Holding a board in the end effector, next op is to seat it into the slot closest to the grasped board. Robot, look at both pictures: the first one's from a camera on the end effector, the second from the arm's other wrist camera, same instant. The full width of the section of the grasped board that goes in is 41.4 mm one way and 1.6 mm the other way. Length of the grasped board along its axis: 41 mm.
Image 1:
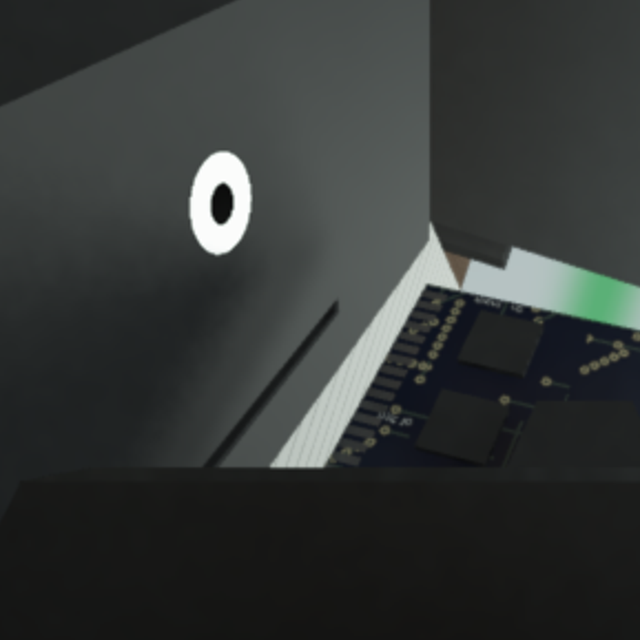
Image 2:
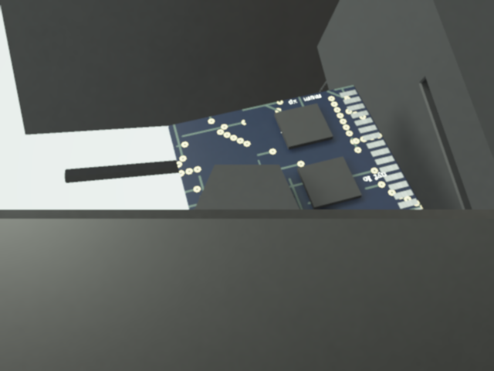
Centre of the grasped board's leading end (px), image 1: x=364, y=398
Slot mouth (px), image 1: x=266, y=396
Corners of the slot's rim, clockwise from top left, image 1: x=337, y=300, x=338, y=311, x=168, y=529, x=163, y=518
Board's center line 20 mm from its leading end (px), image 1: x=508, y=434
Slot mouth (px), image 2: x=454, y=173
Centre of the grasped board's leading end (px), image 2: x=395, y=162
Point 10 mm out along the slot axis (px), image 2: x=408, y=179
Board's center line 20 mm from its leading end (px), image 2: x=298, y=187
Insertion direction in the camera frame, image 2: [0.97, -0.12, 0.21]
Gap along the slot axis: 0.0115 m
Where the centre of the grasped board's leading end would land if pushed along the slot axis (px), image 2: x=447, y=156
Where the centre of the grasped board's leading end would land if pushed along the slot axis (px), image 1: x=280, y=377
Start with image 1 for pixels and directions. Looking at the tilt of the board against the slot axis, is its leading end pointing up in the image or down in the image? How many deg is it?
0.0 degrees
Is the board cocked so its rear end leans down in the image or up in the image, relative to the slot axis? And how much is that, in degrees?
0.0 degrees
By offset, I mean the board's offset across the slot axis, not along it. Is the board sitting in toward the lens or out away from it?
out
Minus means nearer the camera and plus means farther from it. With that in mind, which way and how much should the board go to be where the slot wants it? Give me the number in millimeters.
-2.3 mm
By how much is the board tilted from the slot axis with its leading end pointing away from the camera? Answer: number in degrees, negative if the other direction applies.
7.4
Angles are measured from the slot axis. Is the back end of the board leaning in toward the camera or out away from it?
toward
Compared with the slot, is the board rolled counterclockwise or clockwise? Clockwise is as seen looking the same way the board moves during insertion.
Counterclockwise
